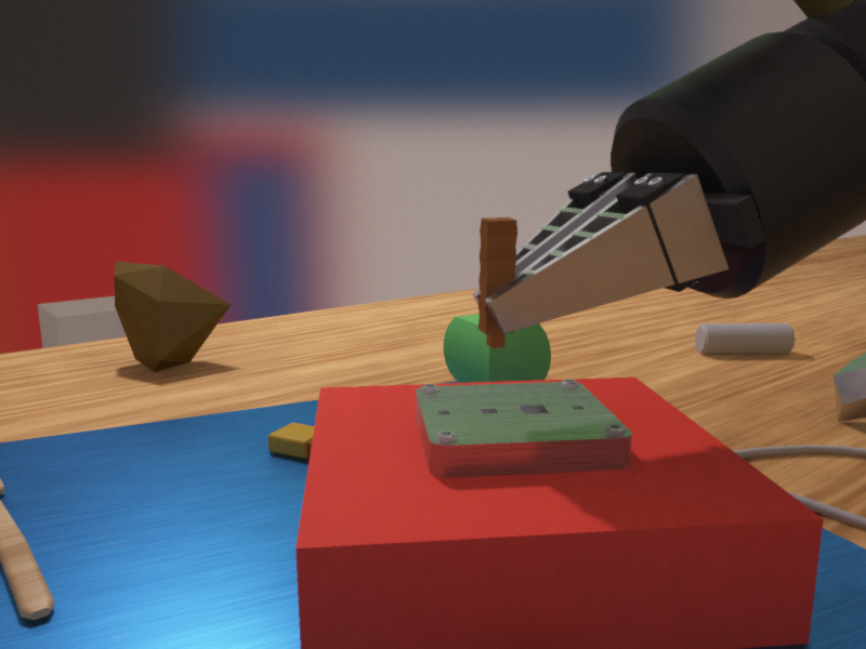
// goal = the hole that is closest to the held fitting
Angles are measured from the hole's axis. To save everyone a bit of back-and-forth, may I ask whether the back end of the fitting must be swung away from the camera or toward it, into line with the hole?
Away
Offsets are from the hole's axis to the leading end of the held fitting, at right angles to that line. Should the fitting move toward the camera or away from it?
away
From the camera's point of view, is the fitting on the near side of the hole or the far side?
The near side.
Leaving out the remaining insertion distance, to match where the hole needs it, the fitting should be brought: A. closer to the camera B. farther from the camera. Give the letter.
B
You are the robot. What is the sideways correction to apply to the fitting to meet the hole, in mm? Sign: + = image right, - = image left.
-1.9 mm
